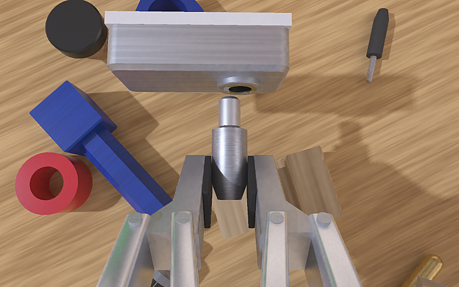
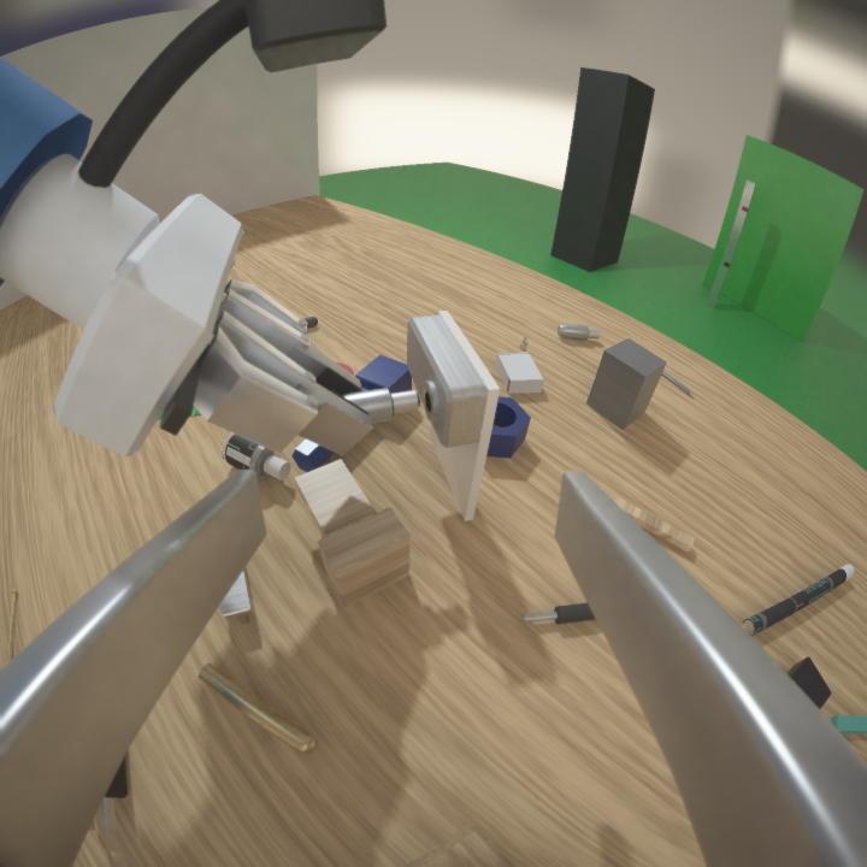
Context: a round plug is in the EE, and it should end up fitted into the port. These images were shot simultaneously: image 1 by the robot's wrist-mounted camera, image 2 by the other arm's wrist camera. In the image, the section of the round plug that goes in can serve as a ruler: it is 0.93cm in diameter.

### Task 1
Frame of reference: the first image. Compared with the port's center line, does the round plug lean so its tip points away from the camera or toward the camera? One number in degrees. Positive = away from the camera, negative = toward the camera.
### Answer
0
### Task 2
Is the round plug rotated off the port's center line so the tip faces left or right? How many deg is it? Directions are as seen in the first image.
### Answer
0 degrees
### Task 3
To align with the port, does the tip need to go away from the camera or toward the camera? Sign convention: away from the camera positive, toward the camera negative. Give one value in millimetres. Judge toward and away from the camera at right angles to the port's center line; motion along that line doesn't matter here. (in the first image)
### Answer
-1
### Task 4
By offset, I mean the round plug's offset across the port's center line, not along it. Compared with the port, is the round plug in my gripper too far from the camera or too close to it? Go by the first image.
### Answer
It's too far from the camera.
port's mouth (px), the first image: (240, 89)
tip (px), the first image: (229, 97)
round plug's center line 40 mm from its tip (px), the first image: (229, 192)
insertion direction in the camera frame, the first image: [0.00, -0.99, 0.13]
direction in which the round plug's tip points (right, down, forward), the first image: [0.00, -0.99, 0.13]
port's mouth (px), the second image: (428, 402)
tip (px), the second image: (418, 399)
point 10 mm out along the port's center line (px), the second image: (406, 405)
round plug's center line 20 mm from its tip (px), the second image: (376, 406)
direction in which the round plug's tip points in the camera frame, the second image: [0.96, -0.16, 0.25]
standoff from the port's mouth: 3 mm
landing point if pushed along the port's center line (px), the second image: (425, 398)
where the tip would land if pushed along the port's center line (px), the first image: (229, 90)
